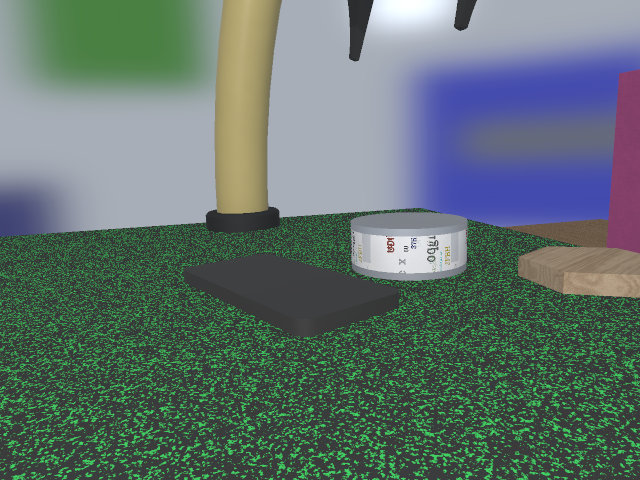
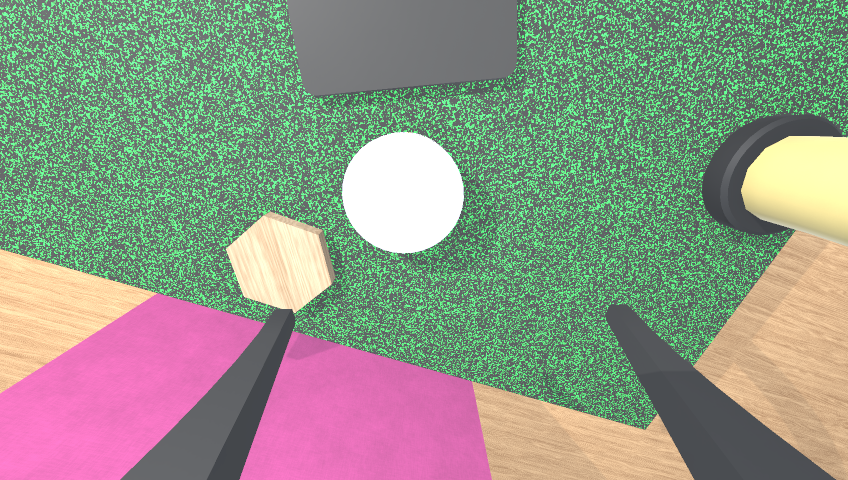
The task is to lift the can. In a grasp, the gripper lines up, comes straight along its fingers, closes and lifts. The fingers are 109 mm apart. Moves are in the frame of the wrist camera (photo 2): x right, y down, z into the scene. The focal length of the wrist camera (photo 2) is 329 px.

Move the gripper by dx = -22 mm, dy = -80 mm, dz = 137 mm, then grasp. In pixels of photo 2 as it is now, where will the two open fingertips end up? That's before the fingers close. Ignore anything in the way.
(335, 169) and (478, 167)

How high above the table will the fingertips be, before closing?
7 mm

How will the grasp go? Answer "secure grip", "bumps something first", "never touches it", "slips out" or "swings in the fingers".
secure grip
